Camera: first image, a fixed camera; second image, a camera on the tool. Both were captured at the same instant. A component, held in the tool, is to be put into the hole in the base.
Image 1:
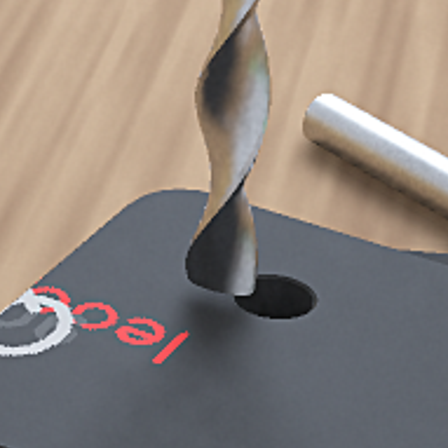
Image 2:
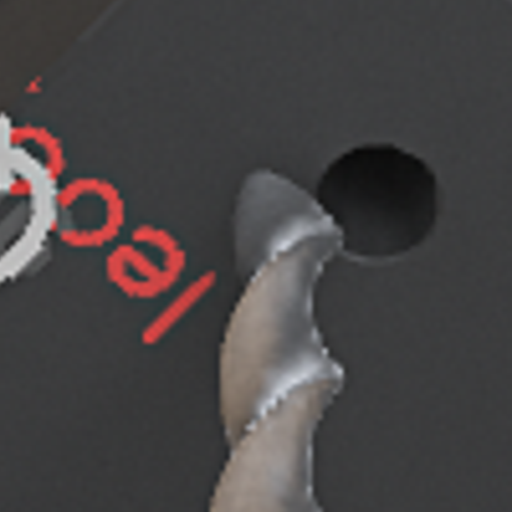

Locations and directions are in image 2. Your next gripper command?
Move the component 6.2 mm right and 0.9 mm away from the camera. Then slide it straight in.
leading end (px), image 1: [220, 284]
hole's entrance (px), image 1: [274, 296]
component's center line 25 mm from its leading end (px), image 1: [234, 69]
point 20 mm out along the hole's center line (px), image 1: [294, 129]
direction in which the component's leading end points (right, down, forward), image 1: [-0.02, 0.79, 0.62]
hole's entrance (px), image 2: [377, 204]
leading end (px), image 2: [289, 209]
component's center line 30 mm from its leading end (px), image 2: [280, 429]
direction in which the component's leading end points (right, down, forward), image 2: [0.03, -0.26, 0.96]
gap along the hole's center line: 1.9 mm
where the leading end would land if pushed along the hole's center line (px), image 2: [289, 197]
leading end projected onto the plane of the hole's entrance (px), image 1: [218, 298]

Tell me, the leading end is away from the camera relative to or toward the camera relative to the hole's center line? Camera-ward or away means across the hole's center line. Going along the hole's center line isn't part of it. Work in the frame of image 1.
toward
